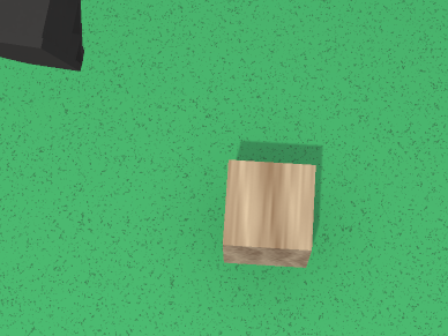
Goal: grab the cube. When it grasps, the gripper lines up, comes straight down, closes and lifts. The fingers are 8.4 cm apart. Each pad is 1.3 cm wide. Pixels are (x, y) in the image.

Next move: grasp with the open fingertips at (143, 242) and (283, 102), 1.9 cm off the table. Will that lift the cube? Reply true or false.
false
